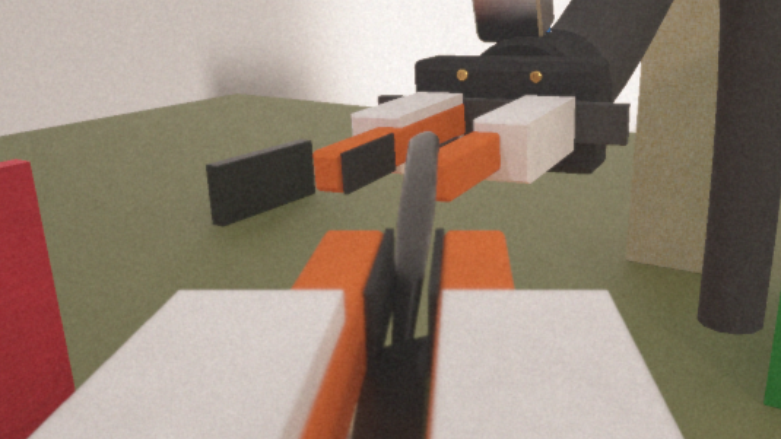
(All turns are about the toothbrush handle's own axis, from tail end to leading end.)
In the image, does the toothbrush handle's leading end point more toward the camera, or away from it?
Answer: away
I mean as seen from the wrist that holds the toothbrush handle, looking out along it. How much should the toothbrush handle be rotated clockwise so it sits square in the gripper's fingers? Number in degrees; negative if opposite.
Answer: 18
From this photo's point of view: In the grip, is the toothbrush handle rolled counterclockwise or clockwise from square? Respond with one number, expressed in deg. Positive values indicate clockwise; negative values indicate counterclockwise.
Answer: -18
